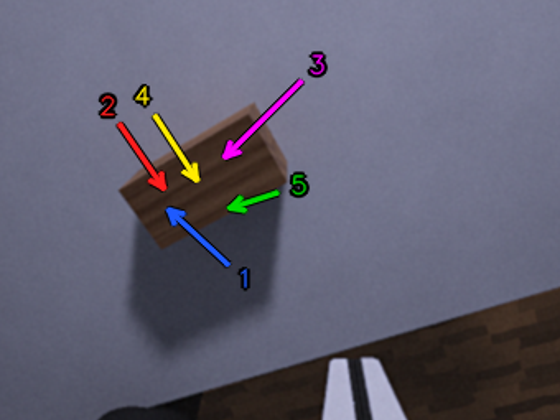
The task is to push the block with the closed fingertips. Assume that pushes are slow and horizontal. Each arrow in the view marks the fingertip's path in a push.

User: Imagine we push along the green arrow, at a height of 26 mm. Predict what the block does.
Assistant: It slides along with almost no turn.
